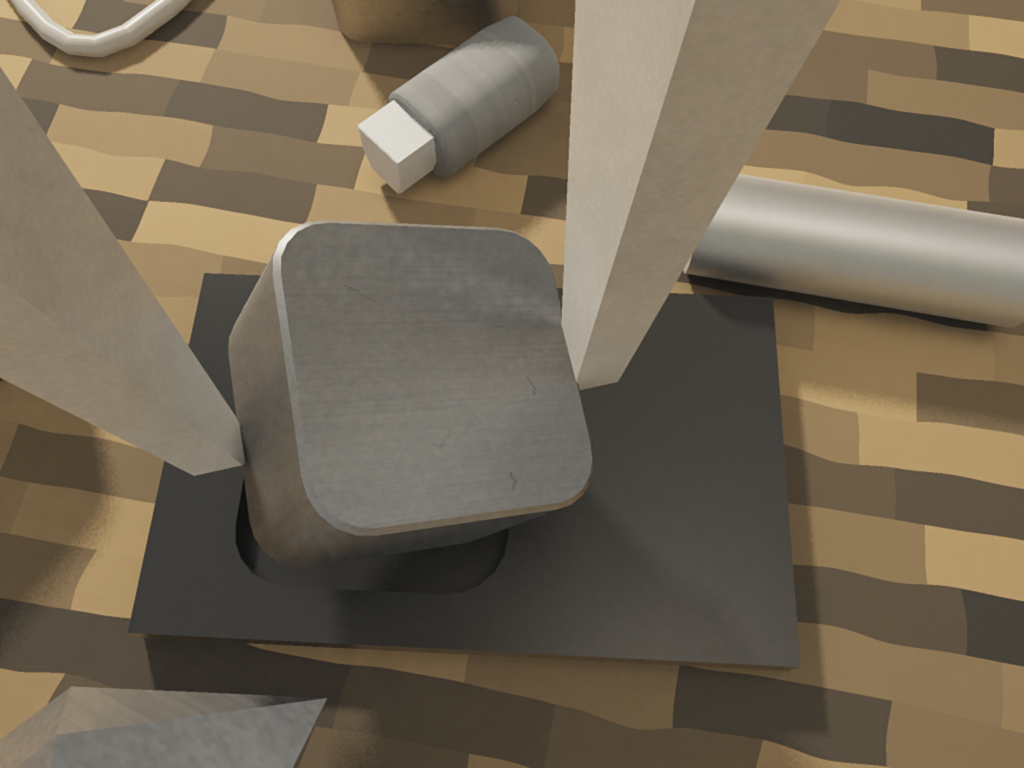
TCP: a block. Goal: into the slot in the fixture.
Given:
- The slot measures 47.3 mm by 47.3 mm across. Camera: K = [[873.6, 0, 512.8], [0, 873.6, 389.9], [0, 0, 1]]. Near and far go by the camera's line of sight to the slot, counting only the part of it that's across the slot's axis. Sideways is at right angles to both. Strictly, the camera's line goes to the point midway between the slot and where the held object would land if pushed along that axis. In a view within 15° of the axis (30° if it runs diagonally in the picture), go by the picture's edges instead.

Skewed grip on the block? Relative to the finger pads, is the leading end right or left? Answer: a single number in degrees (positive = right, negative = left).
-26
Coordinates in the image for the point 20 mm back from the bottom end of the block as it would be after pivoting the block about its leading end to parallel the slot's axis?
x=349, y=378
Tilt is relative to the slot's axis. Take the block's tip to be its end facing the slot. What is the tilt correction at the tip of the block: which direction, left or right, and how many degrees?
Right, 24°
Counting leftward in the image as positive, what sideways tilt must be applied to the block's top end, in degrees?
24°
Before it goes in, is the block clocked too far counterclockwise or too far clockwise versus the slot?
counterclockwise
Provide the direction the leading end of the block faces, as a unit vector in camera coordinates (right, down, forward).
[-0.46, 0.30, 0.83]
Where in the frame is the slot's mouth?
x=379, y=456
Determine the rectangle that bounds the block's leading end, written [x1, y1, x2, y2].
[227, 309, 502, 570]
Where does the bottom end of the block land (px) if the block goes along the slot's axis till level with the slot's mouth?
x=380, y=450
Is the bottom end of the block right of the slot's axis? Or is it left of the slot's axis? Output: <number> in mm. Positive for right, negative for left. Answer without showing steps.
0.6
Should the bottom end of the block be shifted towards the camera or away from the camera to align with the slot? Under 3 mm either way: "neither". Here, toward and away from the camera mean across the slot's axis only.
neither
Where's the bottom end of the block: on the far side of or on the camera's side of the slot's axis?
Far side
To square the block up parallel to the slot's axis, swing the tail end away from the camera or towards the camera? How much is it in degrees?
15° away
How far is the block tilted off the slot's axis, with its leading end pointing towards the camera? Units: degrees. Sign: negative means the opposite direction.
-15
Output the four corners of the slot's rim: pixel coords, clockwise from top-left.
x=269, y=332, x=518, y=343, x=505, y=597, x=225, y=583
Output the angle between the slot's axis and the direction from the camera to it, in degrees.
20
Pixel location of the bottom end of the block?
x=370, y=426
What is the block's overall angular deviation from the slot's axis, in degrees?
28
